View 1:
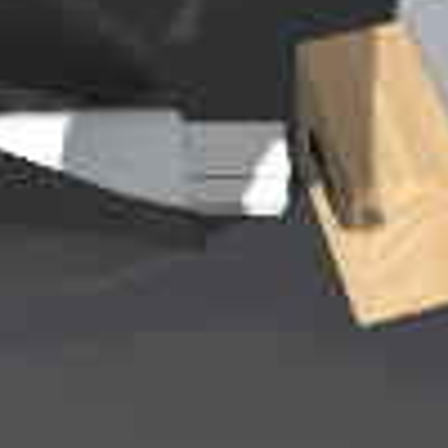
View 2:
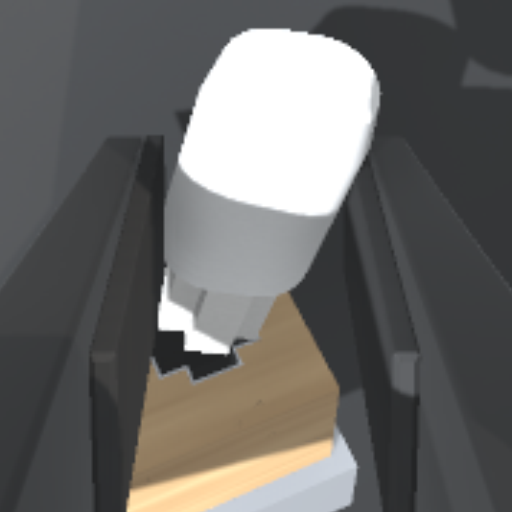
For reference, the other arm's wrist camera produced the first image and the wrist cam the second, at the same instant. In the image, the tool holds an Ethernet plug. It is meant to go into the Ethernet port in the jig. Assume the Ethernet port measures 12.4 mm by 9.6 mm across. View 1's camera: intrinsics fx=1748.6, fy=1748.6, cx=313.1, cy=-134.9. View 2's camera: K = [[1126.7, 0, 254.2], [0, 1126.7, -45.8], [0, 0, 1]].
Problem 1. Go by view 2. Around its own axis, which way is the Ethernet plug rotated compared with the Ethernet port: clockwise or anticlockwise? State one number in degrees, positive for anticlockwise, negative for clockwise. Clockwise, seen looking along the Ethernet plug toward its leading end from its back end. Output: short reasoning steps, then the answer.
Across its leading end, its midline runs from (159, 303) to (255, 314)
Matched to the Ethernet port, that would run from (161, 322) to (251, 296)
So it's rolled about 24° clockwise
Final answer: -24
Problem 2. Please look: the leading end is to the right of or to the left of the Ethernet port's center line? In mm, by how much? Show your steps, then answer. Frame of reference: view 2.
Leading end at (207, 308), Ethernet port at (198, 331)
Gap along the axis ≈ 5.5 mm
Pushed straight in, it lands at (207, 334)
Its miss has a component of 9.4 px to the right
Scale that way ≈ 8.24 px/mm
Offset = 9.4 / 8.24 = 1.1 mm
Final answer: 1.1 mm right
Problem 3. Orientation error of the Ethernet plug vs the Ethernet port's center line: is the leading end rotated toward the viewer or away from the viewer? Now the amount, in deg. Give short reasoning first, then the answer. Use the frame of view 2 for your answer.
Leading end at (207, 308)
30 mm back along its center line: (265, 164)
If it were straight, that would be at (205, 141)
The difference has a component of 20.0 px toward the viewer
At about 7.74 px/mm, that's 20.0 / 7.74 = 2.6 mm
Its back end leans asin(2.6 / 30) = 5° that way, so its leading end points away from the viewer
Final answer: 5° away
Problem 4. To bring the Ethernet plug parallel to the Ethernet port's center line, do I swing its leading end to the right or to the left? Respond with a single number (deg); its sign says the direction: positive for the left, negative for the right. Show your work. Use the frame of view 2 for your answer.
Leading end at (207, 308)
30 mm back along its center line: (265, 164)
If it were straight, that would be at (205, 141)
The difference has a component of 59.4 px to the right
At about 9.93 px/mm, that's 59.4 / 9.93 = 6.0 mm
Its back end leans asin(6.0 / 30) = 12° that way, so its leading end points to the left
Final answer: -12
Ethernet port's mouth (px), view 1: (321, 168)
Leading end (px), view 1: (283, 168)
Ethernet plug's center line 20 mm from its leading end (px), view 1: (144, 170)
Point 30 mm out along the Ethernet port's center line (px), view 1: (118, 217)
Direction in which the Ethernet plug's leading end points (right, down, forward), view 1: [0.98, 0.02, 0.19]
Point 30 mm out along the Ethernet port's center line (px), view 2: (195, 173)
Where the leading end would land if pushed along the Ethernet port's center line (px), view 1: (319, 159)
